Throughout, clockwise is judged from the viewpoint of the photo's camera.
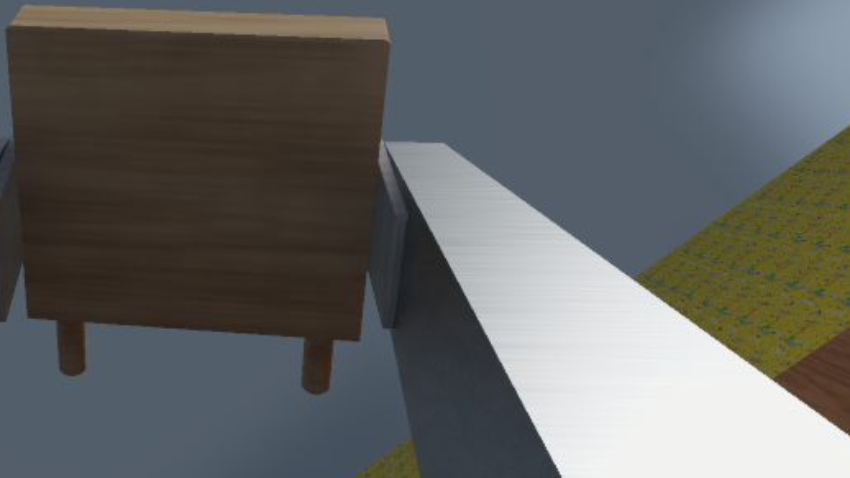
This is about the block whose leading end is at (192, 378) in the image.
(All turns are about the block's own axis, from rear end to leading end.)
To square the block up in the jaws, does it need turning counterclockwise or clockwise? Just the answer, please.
Counterclockwise
